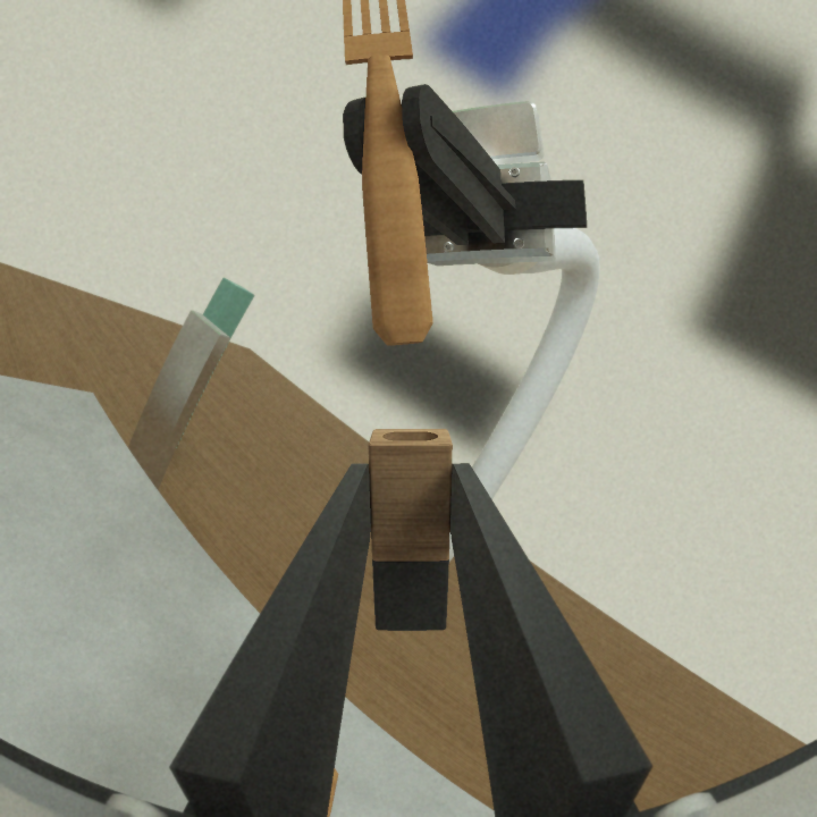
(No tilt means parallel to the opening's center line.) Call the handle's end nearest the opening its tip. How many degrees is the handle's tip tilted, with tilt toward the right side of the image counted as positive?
5°
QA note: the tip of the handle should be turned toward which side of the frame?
Left
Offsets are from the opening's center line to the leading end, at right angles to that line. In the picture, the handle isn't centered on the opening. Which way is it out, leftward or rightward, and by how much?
Leftward, 1 mm
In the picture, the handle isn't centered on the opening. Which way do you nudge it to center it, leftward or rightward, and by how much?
Rightward, 1 mm
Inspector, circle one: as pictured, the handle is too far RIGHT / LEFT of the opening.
Left
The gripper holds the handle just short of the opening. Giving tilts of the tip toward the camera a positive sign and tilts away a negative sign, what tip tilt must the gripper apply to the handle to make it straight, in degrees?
-9°
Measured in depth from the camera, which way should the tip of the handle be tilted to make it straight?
Away from the camera
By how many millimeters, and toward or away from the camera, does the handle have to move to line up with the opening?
24 mm away from the camera.
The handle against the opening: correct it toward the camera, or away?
away
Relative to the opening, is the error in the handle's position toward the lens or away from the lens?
Toward the lens
